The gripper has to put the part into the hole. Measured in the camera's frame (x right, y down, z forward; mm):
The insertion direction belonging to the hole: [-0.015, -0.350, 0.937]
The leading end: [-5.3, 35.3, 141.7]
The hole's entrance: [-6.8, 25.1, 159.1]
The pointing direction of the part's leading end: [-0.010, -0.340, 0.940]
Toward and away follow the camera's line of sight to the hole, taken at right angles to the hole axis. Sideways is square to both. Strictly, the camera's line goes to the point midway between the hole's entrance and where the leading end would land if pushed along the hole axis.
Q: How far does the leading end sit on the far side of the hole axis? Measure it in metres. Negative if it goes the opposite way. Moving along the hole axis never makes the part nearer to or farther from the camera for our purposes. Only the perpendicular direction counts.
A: +0.0034

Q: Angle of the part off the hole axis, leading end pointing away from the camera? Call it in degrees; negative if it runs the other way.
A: +1

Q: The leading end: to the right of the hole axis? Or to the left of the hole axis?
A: right

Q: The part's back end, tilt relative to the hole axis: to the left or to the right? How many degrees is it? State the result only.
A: 0°
